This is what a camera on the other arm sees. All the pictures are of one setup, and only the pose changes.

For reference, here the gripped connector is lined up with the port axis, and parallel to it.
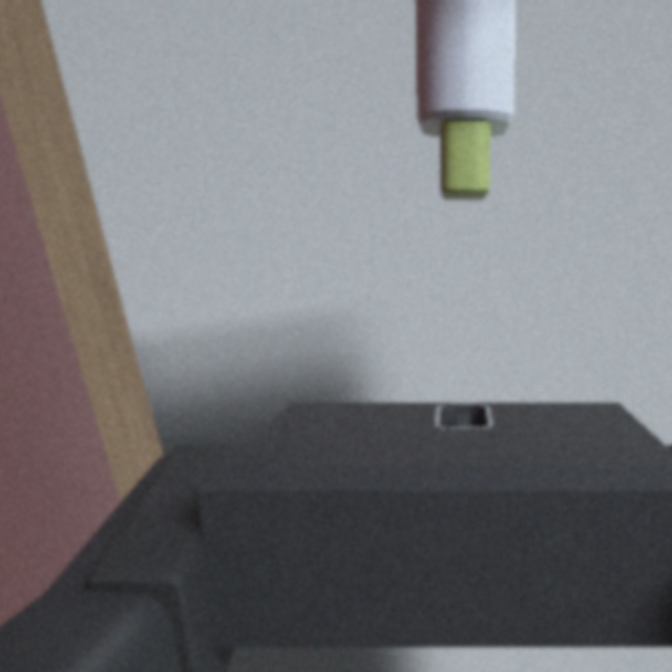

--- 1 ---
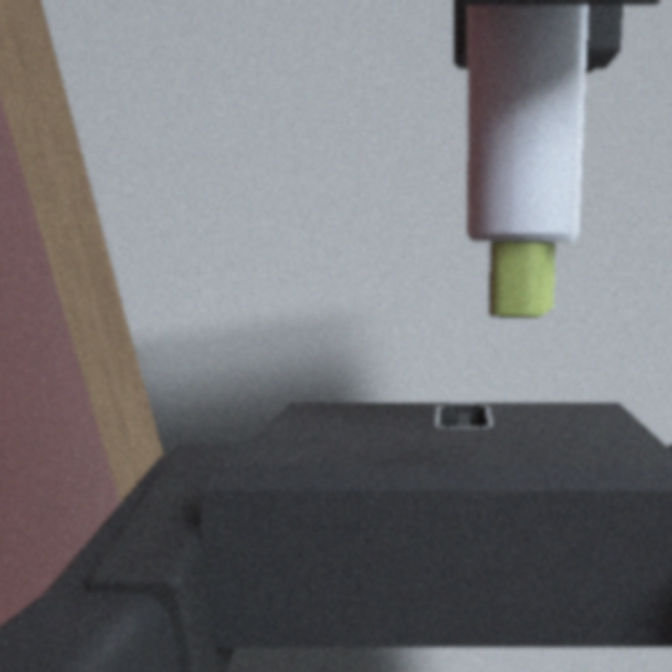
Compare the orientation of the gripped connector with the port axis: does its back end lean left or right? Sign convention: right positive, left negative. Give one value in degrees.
0
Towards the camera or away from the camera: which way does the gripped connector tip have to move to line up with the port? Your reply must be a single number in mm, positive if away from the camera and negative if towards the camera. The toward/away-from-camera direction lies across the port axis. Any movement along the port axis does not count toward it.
11.4
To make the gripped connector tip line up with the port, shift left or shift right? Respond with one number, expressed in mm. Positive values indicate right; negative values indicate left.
-5.9
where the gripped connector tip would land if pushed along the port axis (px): x=520, y=436
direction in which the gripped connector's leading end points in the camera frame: [0.00, 0.95, 0.30]

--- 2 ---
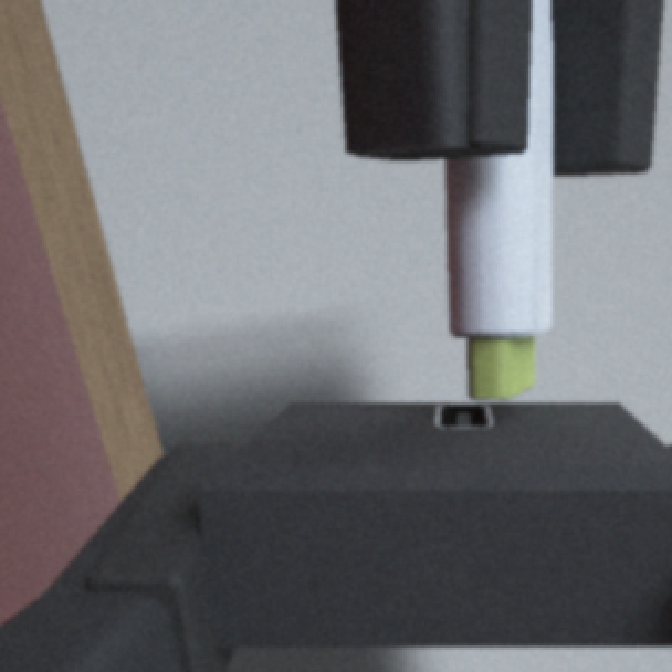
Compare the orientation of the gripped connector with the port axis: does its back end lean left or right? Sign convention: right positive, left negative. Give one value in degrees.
-2
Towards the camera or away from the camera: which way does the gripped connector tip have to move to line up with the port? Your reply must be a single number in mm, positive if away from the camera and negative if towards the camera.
-1.4
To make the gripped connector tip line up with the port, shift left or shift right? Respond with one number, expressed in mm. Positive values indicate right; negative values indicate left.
-4.3
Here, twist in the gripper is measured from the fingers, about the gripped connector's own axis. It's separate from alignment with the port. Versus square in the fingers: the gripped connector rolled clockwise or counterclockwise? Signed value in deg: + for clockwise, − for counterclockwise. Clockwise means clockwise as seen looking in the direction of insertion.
-22
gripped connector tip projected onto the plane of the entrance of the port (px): x=502, y=413
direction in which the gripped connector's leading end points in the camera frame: [0.03, 0.96, 0.27]

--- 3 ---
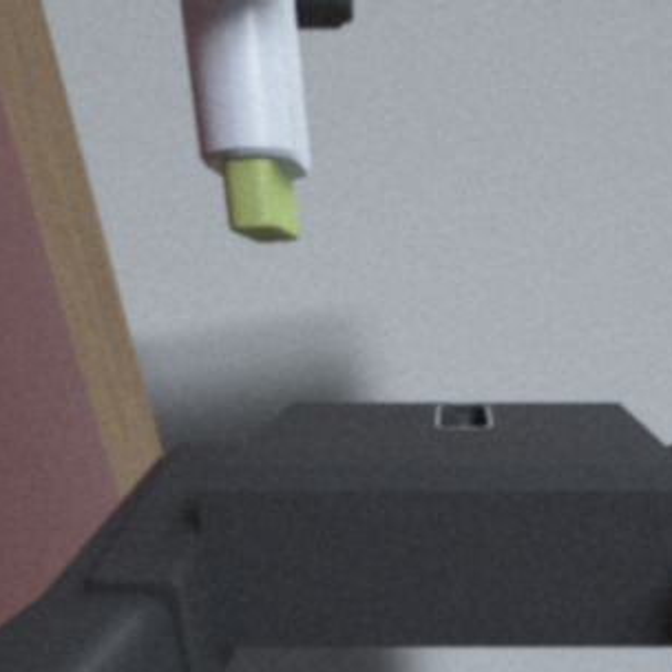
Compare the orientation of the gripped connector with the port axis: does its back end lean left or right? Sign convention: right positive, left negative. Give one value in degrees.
-4
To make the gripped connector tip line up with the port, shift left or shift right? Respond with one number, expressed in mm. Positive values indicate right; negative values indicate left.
20.5
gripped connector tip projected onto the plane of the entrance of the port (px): x=277, y=417
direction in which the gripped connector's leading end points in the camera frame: [0.07, 0.97, 0.23]

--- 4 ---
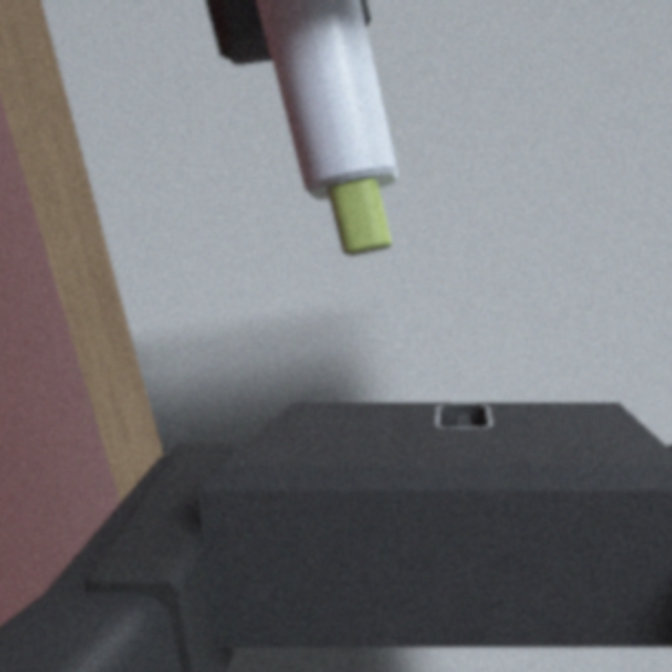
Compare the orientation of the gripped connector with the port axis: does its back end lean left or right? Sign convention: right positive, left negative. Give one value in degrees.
-12
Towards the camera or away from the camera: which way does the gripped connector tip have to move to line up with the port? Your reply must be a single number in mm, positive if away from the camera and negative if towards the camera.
-0.8
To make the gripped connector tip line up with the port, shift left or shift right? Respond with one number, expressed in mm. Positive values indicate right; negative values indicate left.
10.0
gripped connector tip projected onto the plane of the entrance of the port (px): x=373, y=415
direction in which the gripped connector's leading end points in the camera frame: [0.21, 0.93, 0.29]
